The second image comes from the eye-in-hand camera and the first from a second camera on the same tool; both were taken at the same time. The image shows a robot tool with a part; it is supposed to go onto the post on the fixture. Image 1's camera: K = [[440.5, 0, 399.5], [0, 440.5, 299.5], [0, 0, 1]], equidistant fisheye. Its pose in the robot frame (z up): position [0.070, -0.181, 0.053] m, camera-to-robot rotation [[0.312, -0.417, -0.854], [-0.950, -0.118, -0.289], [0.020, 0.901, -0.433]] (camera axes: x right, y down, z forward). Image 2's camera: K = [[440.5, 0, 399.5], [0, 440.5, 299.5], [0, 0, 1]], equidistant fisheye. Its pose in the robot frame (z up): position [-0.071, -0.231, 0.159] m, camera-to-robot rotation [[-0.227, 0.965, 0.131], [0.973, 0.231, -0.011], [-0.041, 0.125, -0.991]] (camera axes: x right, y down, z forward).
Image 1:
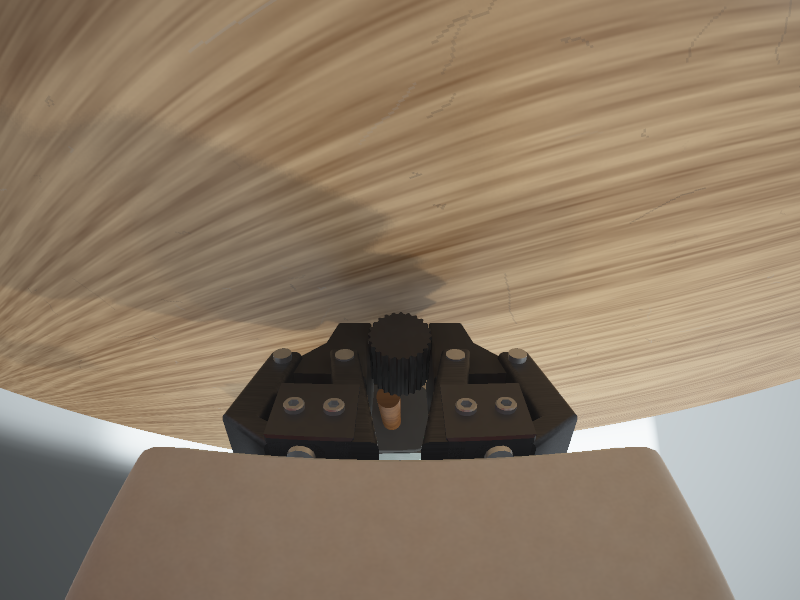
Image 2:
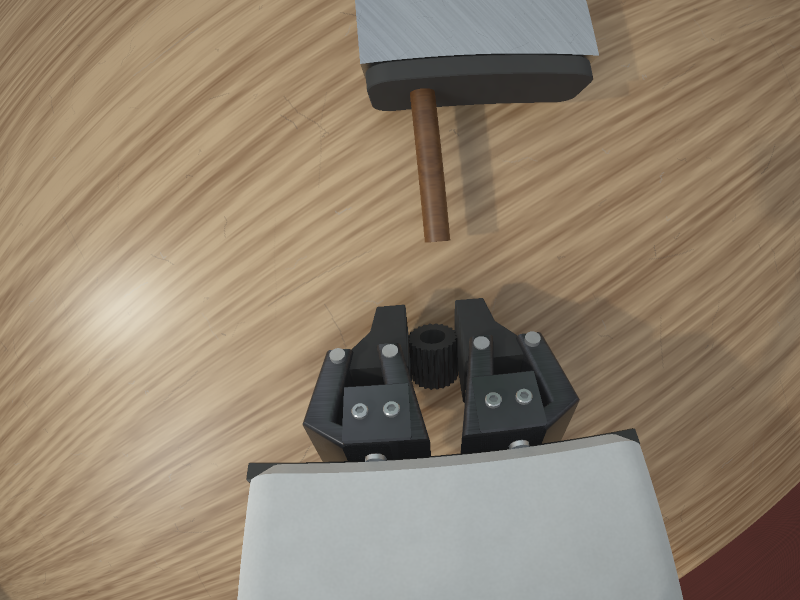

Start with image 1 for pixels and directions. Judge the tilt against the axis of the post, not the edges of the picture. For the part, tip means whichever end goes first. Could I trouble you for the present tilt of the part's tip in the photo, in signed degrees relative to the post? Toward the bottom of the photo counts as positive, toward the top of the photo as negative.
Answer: +21°
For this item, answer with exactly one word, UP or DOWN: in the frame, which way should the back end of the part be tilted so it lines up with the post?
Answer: DOWN
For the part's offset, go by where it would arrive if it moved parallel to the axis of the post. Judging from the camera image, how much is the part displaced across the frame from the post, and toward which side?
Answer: 4 mm toward the right
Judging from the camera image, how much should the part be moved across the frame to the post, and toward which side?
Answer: 4 mm toward the left
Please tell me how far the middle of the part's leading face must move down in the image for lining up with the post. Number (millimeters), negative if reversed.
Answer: 0
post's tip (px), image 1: [388, 396]
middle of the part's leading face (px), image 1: [400, 372]
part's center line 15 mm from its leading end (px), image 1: [400, 337]
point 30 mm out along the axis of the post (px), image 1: [384, 372]
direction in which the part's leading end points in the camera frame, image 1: [0.00, 0.73, 0.68]
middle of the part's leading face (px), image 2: [432, 336]
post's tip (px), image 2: [437, 241]
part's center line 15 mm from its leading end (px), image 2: [434, 372]
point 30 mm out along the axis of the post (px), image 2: [445, 333]
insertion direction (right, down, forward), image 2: [-0.09, -0.99, -0.12]
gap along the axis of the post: 30 mm
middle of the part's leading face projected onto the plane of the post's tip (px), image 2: [424, 242]
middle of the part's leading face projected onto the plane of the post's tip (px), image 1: [400, 397]
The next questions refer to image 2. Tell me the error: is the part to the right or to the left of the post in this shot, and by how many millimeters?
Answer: To the left, 4 millimeters
